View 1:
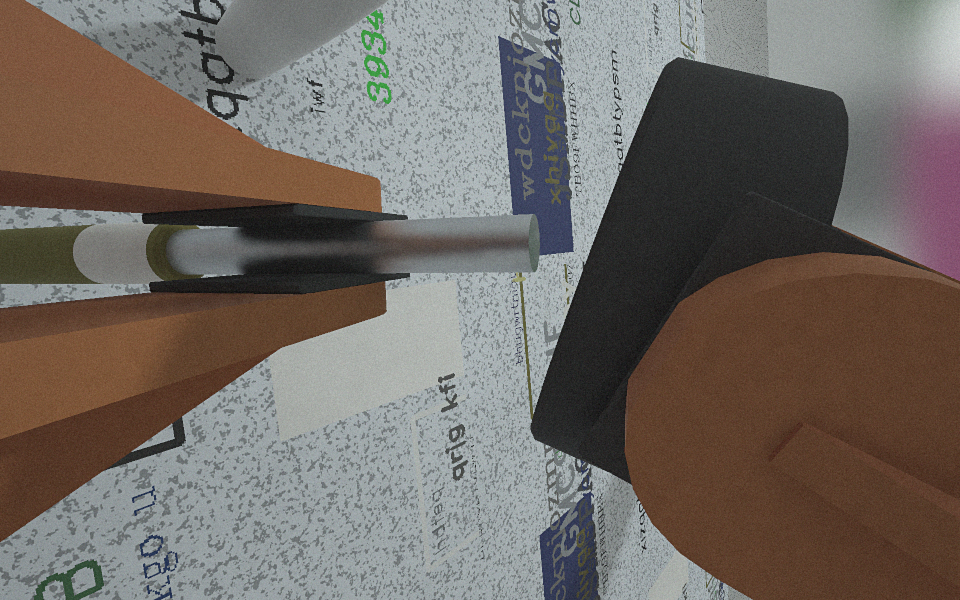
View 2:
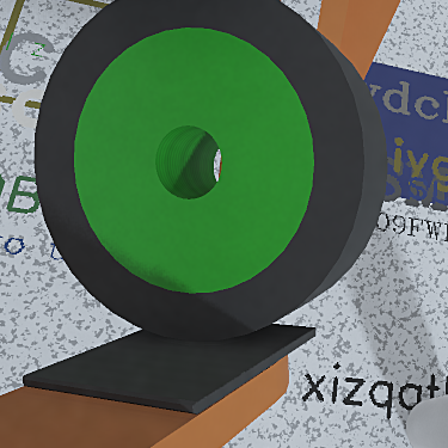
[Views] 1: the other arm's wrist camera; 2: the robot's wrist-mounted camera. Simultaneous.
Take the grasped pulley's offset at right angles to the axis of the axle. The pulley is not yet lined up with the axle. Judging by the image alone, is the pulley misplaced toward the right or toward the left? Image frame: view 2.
Toward the left
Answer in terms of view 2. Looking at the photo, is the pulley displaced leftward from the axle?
Yes
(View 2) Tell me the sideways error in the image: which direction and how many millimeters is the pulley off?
Left, 2 mm
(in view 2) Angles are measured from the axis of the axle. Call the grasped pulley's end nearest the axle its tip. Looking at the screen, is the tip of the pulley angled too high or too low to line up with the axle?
Too low
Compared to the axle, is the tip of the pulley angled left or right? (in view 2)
Right.
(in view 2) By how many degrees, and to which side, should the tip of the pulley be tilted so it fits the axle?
19.7° to the left
